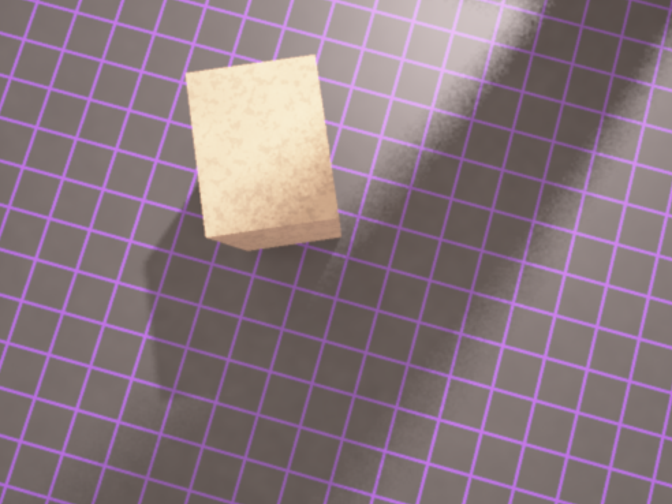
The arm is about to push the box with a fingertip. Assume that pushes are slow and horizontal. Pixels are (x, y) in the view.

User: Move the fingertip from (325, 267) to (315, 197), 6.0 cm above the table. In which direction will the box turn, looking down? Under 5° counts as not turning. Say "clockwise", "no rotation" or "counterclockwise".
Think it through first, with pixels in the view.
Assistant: In the view, it goes mostly up.
The center of mass is at (275, 168). Projected to the push's height, it's at (268, 156).
The push's line passes right of the center of mass.
Pushing up, right of the center of mass, turns it counterclockwise.
Answer: counterclockwise
